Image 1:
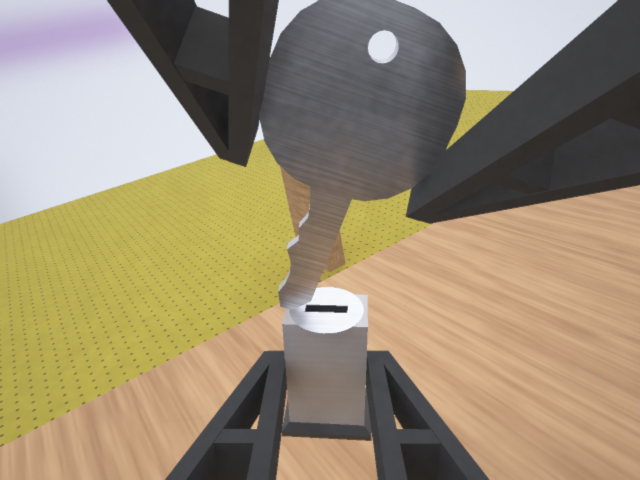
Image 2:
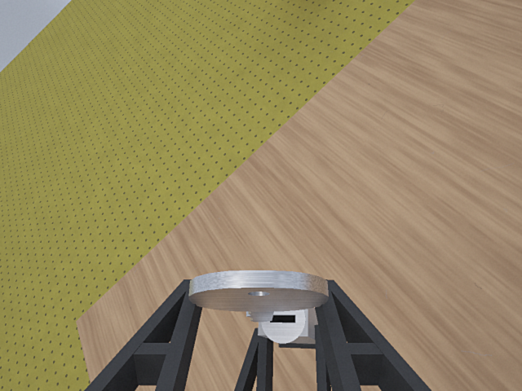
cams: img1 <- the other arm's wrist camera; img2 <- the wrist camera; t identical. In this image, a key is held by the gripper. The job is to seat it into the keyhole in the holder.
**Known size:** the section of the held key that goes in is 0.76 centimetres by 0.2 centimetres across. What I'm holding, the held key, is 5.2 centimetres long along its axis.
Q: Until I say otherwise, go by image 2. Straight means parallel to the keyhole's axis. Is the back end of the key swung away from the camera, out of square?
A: No
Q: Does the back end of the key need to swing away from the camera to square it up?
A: Yes
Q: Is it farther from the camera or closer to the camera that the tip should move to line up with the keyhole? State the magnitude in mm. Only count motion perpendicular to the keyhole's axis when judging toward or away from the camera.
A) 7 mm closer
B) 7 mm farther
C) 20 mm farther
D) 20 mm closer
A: A
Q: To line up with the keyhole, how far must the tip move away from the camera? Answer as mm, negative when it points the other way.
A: -7
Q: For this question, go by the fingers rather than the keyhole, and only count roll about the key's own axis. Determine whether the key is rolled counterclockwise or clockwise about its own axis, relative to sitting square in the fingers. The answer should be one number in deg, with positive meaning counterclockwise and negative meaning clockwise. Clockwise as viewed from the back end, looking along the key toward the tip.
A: 0
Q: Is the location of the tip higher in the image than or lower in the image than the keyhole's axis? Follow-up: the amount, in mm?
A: lower, 3 mm
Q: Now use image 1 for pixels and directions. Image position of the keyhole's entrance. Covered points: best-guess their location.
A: (326, 308)
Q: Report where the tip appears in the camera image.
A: (286, 304)
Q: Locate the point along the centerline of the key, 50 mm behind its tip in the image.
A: (392, 18)
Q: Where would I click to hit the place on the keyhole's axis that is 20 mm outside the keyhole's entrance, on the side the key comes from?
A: (324, 210)
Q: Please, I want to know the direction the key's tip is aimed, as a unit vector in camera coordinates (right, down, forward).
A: [-0.31, 0.82, 0.48]
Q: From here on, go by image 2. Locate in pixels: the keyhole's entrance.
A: (282, 318)
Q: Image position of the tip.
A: (258, 318)
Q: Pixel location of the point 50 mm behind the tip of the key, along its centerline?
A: (258, 281)
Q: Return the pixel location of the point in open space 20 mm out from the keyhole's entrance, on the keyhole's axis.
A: (260, 307)
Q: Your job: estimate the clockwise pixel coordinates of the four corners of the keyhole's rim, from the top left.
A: (270, 314), (295, 315), (295, 323), (270, 322)
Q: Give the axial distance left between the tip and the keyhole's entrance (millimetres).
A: 1 mm
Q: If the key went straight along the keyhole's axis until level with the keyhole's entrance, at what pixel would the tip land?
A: (259, 319)
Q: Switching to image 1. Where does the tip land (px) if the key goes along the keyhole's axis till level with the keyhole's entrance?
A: (286, 308)
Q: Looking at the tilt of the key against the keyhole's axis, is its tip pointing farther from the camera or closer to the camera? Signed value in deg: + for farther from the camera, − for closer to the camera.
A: 2
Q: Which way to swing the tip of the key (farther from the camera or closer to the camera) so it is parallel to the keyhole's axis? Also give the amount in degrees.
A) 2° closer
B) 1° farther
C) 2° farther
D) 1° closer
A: A
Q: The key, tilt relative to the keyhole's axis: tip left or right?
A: left
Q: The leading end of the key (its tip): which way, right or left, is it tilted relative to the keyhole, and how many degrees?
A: Left, 19°
